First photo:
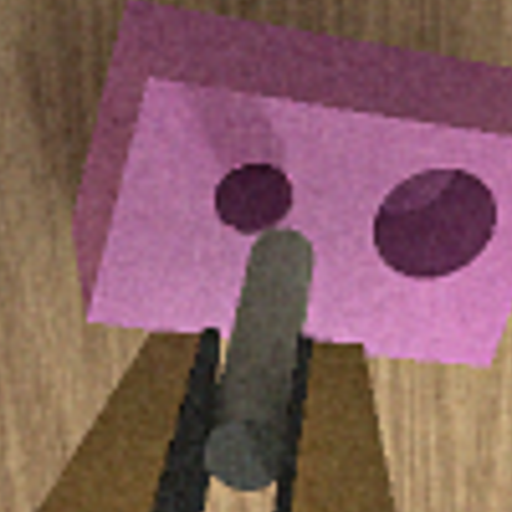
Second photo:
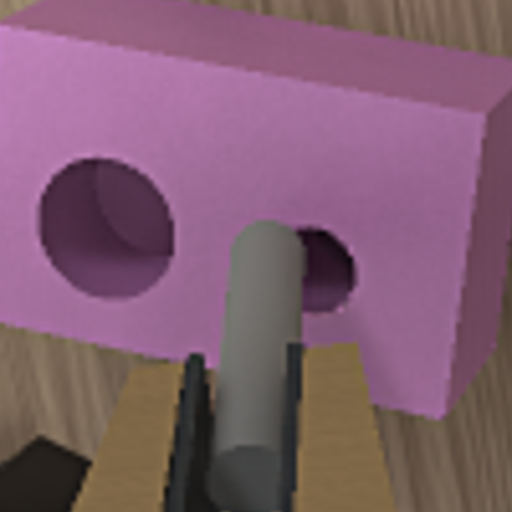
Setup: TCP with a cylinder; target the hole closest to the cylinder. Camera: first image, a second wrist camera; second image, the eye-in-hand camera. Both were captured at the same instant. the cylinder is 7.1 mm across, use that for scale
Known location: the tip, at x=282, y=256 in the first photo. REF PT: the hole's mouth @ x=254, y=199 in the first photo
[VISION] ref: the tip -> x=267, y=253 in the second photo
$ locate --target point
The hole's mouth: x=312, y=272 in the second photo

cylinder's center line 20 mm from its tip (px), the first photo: x=267, y=334
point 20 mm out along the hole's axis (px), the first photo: x=289, y=295
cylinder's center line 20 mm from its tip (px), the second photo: x=260, y=346
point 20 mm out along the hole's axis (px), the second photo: x=246, y=336
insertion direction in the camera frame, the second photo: [0.32, -0.37, 0.87]
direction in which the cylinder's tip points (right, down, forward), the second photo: [0.03, -0.50, 0.87]
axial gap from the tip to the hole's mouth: 6.4 mm
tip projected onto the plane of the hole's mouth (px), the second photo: x=288, y=235
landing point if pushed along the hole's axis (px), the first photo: x=271, y=227
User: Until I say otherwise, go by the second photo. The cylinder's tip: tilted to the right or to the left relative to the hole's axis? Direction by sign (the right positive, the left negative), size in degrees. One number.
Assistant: -16.7
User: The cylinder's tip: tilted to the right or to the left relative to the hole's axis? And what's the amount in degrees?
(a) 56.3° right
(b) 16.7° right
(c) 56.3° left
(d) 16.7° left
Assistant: d
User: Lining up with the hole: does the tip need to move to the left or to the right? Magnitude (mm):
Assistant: right, 2.6 mm
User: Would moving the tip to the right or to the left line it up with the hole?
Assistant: right
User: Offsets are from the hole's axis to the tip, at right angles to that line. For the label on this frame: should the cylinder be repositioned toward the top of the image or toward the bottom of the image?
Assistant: Bottom
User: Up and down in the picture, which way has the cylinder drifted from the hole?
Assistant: Up
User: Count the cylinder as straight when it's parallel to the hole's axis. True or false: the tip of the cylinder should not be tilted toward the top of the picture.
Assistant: True
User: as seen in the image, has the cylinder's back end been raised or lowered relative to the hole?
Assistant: it's been lowered.
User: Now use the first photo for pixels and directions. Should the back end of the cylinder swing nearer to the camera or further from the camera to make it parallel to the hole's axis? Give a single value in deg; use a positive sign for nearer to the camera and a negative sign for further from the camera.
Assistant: -13.8
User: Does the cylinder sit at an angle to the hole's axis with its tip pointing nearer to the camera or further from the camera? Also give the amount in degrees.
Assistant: further, 13.8°
